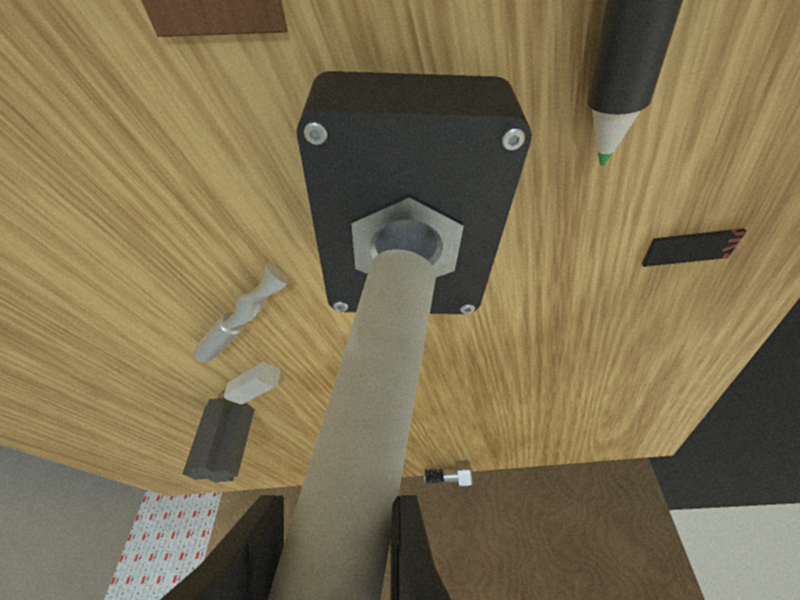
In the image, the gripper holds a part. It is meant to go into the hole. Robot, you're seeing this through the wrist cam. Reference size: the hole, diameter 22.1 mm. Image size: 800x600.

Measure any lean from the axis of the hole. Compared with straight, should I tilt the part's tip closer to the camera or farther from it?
Farther from the camera.

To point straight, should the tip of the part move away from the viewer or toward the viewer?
away

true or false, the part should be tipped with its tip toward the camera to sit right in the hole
false

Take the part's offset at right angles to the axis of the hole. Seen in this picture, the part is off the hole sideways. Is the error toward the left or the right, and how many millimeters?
Toward the left, 1 mm

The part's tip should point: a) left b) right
a

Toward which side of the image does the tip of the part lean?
Right
